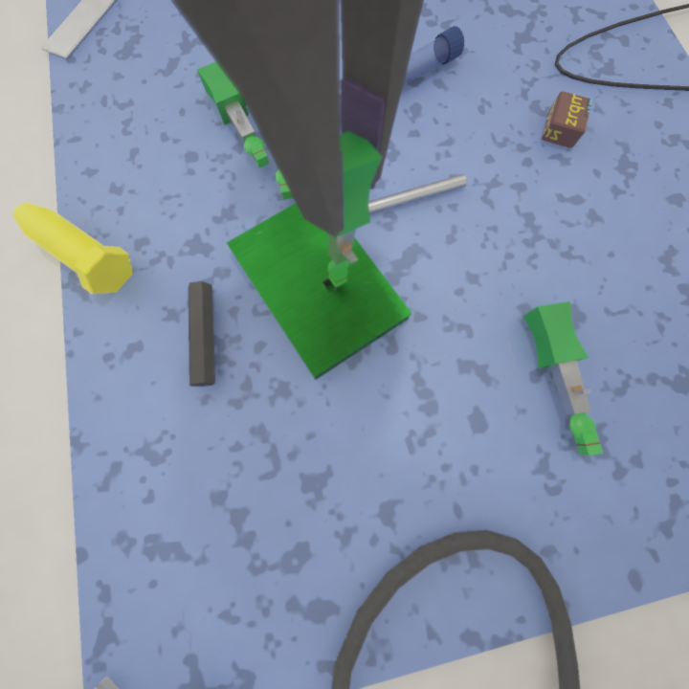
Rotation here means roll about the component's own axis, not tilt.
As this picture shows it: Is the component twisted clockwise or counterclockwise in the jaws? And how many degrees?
Clockwise, 25°

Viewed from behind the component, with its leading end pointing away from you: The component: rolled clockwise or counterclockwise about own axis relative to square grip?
Clockwise

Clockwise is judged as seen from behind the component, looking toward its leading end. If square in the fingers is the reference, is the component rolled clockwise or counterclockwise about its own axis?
Clockwise

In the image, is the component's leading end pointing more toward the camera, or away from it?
Away

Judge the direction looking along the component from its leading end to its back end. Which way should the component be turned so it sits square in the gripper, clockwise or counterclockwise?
Clockwise
